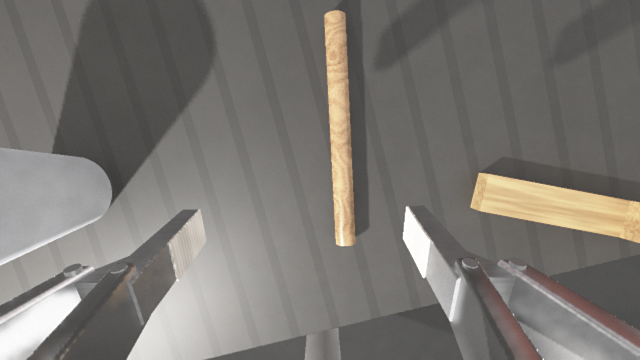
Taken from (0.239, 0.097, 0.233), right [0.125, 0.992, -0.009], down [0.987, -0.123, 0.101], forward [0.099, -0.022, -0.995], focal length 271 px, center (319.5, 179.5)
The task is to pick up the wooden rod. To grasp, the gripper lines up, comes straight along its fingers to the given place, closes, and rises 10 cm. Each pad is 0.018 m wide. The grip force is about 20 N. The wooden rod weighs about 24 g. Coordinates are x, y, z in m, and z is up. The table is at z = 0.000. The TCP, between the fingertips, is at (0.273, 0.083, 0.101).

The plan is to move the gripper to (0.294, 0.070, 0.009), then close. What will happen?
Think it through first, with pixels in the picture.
Open fingertips: (240, 223) and (358, 221)
Their height above the table: 0.009 m
Way in: clear.
The fingers overlap it by 0.010 m from their tips.
Width at the pads: 0.017 m
Once gripped, the pads press on it about 15° from head-on.
Weight: about 24 g
Center of mass: (340, 134)
The pads can hold that.
Answer: It's held firmly, and lifts cleanly.

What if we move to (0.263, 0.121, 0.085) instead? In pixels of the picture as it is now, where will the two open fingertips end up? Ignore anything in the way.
(281, 192) and (464, 188)

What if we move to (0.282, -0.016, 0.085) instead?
(46, 254) and (222, 251)

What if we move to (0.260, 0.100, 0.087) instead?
(241, 192) and (425, 189)

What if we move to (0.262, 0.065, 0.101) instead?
(165, 209) and (366, 206)

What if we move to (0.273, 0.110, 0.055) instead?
(273, 202) and (424, 199)

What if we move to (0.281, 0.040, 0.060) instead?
(169, 229) and (321, 226)

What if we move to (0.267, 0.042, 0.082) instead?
(145, 216) and (320, 213)

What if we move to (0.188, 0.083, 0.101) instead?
(173, 50) and (387, 45)
